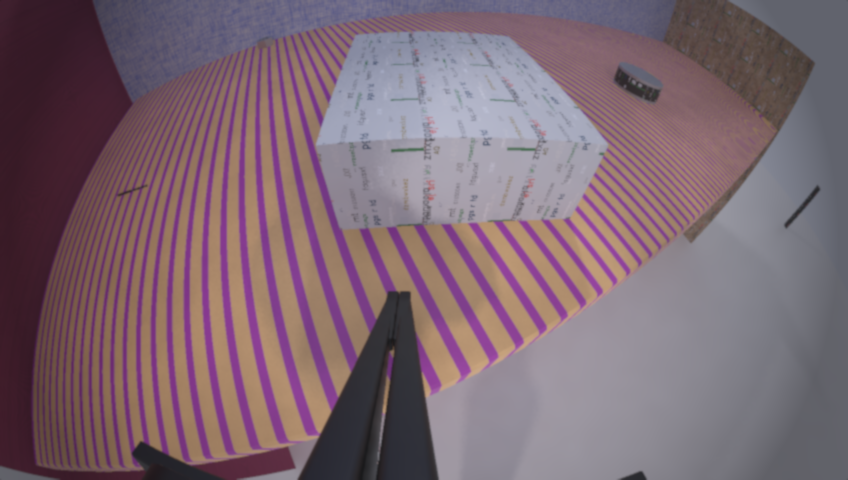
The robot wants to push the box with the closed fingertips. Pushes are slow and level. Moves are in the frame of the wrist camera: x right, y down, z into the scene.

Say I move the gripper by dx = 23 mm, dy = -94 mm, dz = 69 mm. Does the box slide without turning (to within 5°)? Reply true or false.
true
